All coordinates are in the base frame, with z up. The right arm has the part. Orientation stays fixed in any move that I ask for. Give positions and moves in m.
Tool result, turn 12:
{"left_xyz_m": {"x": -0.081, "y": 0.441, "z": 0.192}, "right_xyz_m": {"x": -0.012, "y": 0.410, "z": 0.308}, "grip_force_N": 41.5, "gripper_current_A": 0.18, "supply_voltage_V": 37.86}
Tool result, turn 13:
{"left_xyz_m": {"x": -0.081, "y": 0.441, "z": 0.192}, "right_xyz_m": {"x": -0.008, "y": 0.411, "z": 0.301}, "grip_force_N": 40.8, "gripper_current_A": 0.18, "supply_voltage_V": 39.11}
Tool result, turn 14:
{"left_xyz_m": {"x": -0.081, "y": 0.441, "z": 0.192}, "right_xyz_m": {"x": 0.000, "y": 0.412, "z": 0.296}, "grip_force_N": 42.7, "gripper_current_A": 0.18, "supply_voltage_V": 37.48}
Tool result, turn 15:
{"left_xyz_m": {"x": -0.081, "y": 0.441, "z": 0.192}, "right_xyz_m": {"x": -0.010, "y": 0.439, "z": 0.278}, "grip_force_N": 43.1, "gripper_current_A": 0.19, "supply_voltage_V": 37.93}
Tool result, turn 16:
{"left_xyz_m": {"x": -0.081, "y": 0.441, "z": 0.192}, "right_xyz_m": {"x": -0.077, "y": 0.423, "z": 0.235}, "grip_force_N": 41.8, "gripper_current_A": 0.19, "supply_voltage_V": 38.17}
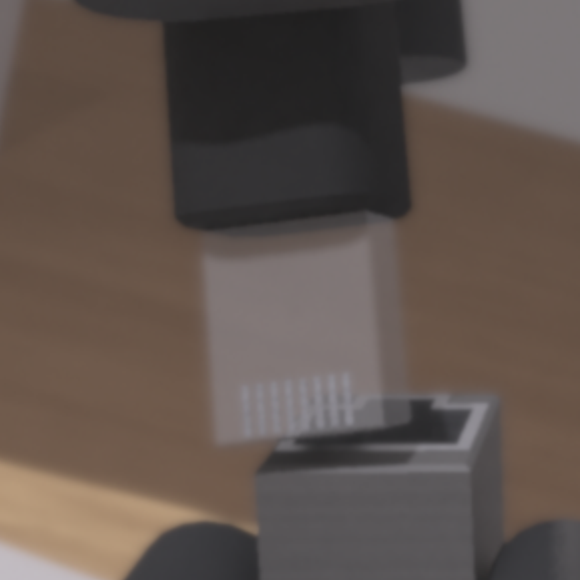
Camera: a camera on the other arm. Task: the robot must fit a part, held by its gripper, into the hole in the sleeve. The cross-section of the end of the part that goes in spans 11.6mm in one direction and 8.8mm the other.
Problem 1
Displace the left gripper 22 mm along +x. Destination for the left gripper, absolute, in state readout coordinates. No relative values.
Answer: {"x": -0.059, "y": 0.441, "z": 0.192}
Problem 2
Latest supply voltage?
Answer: 38.17 V
